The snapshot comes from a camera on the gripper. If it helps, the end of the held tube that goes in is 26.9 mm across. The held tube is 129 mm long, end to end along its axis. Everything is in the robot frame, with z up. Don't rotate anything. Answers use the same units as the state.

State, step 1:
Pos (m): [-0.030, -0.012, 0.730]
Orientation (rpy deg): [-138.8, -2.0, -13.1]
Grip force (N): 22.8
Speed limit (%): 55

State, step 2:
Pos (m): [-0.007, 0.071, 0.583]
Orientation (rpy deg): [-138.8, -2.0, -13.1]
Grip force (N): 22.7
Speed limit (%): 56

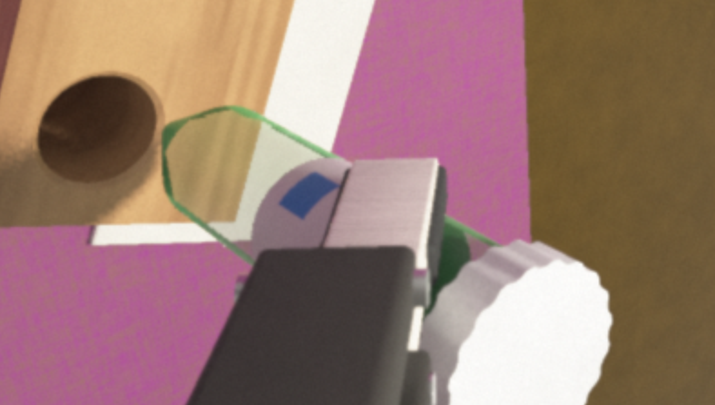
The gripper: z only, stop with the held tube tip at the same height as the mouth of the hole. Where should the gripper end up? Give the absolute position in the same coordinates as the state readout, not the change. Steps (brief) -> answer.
Now at [-0.007, 0.071, 0.583]
Move by [0.000, 0.000, -0.013]
x: -0.007 + 0.000 = -0.007
y: 0.071 + 0.000 = 0.071
z: 0.583 - 0.013 = 0.570
=> [-0.007, 0.071, 0.570]

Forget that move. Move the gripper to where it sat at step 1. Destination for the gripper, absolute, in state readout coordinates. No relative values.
[-0.030, -0.012, 0.730]
